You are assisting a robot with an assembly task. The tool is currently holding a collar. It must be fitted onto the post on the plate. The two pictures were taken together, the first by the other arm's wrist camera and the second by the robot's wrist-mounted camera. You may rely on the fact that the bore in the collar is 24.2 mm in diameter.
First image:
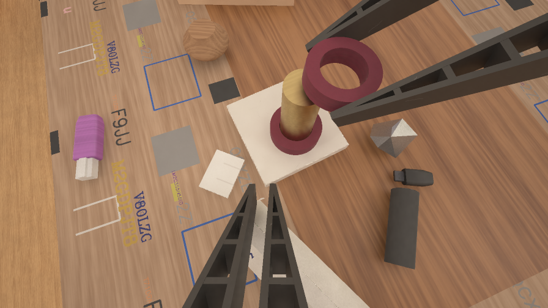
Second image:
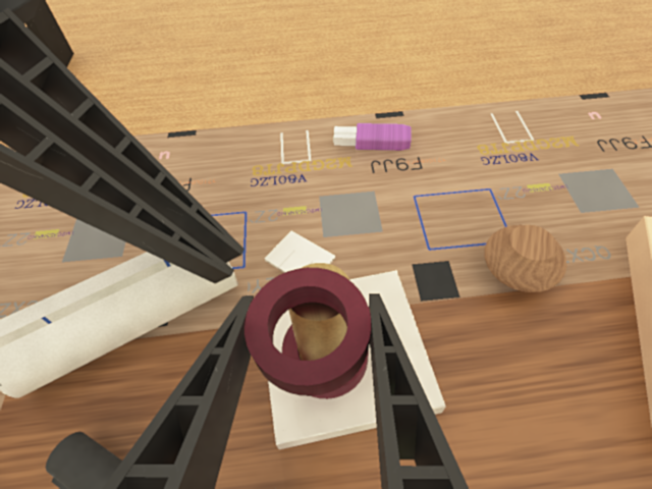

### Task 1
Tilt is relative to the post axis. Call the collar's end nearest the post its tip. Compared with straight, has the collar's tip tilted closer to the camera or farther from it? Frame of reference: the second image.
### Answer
Farther from the camera.
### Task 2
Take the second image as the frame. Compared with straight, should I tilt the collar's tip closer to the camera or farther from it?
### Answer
Closer to the camera.
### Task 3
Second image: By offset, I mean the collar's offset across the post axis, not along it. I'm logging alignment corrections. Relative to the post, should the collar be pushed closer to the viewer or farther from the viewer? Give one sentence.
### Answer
It should be pushed farther from the viewer.
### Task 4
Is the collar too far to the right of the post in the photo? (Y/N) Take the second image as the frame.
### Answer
N
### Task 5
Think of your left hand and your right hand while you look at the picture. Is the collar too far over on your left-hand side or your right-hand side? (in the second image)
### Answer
It's too far over on the left-hand side.
